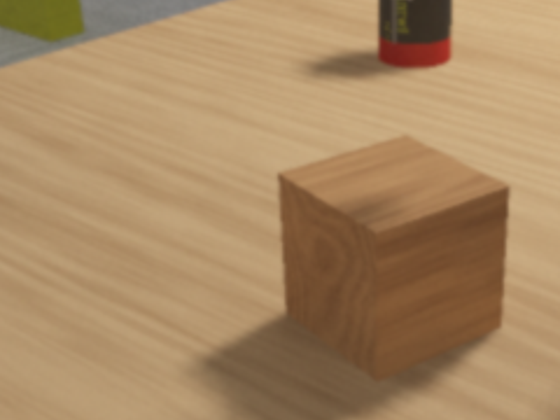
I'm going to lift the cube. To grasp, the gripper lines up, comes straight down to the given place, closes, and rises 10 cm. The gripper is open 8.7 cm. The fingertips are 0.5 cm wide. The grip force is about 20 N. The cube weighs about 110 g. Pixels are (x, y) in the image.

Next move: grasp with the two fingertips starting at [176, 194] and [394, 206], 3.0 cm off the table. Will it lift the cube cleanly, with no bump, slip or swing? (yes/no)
no
